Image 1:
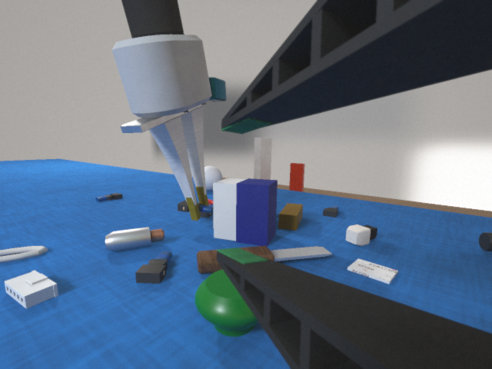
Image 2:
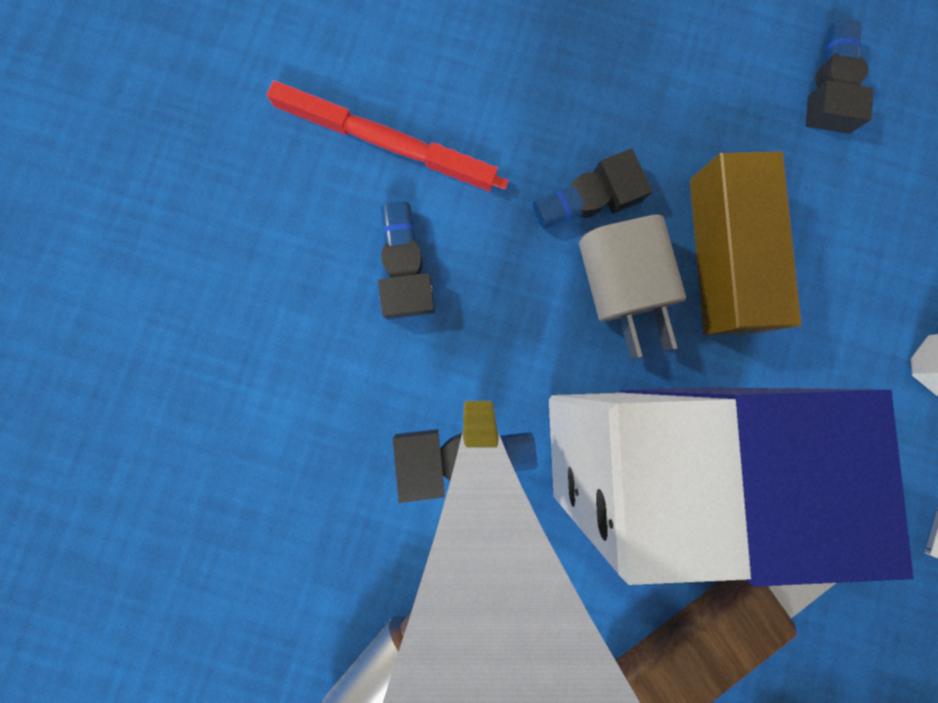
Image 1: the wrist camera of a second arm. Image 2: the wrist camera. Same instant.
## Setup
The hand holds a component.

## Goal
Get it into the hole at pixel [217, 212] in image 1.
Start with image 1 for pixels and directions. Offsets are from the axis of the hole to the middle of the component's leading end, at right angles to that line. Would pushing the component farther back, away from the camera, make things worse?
Yes
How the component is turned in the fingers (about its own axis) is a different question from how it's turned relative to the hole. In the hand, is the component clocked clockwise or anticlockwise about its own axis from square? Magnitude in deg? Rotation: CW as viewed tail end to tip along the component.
anticlockwise, 17°
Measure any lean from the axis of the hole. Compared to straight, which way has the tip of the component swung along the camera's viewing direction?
Away from the camera
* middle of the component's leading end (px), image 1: [212, 209]
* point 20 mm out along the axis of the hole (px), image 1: [201, 210]
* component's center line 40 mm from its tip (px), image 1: [181, 205]
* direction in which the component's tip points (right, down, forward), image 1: [0.96, 0.11, -0.25]
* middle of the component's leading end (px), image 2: [533, 450]
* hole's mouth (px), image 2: [571, 486]
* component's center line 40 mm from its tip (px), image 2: [400, 466]
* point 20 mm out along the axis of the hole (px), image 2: [504, 489]
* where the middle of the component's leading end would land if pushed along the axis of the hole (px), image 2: [568, 449]
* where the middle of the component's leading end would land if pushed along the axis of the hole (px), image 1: [221, 210]
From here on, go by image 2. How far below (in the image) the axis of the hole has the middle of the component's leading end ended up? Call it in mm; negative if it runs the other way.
-10.8
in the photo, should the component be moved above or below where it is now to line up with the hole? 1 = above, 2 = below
2
